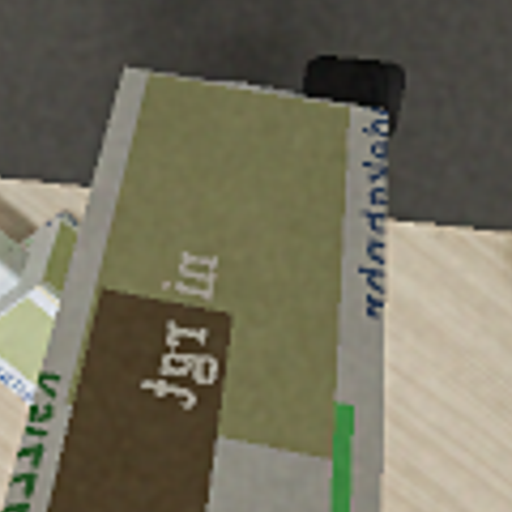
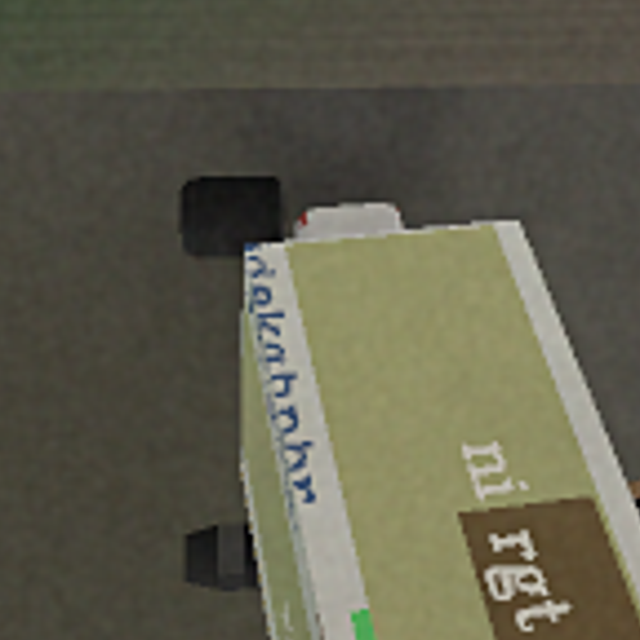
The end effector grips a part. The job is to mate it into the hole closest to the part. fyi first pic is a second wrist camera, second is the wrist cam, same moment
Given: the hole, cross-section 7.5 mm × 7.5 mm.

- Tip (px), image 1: (249, 123)
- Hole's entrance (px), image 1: (351, 98)
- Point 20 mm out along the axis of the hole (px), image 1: (376, 288)
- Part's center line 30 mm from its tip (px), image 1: (205, 426)
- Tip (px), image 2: (344, 242)
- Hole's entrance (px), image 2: (233, 217)
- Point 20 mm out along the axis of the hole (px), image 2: (239, 425)
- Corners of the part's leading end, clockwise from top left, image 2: (295, 208), (398, 199), (392, 275), (292, 285)
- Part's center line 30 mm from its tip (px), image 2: (445, 606)
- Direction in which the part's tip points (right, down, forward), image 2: [-0.19, -0.55, 0.81]
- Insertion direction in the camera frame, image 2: [-0.08, -0.53, 0.85]
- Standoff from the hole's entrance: 4 mm
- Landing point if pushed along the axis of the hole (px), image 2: (341, 210)
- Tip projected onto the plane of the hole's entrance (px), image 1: (248, 94)
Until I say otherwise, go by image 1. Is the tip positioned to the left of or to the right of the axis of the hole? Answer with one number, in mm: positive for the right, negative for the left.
-8
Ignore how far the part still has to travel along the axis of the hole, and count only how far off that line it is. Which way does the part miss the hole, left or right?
left
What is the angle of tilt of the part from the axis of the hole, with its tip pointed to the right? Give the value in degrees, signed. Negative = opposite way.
6
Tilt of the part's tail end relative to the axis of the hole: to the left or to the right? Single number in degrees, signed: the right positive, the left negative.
-6
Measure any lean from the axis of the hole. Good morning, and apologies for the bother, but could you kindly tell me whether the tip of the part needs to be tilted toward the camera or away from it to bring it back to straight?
Toward
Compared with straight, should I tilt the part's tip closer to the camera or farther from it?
Closer to the camera.
